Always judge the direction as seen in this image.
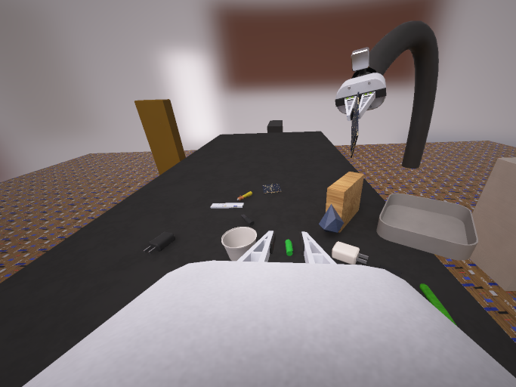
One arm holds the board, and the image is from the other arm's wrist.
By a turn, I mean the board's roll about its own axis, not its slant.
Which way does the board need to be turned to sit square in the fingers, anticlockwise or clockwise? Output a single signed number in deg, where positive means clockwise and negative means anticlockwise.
-16
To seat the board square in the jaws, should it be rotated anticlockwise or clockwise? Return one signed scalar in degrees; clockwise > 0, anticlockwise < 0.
-16
